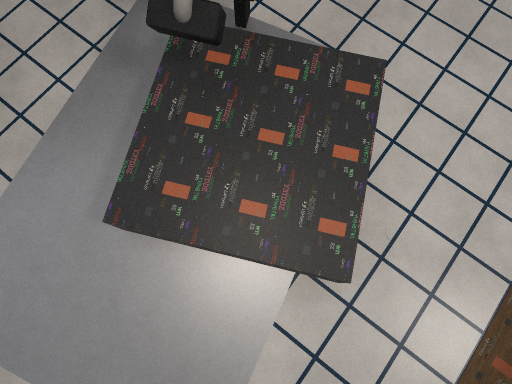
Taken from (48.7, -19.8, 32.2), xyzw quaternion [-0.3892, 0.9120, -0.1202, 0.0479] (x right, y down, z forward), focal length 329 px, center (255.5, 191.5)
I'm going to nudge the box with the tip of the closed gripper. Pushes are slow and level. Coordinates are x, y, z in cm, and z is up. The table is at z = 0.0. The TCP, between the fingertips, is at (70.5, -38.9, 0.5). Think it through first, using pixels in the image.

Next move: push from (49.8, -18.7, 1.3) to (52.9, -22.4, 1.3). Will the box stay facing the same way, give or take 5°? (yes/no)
Center of mass: (254, 145)
Path: (236, 279) to (242, 226)
Looking along the push, its line passes 0.2 cm left of the center of mass.
That leaves almost no lever to turn it.
Answer: yes
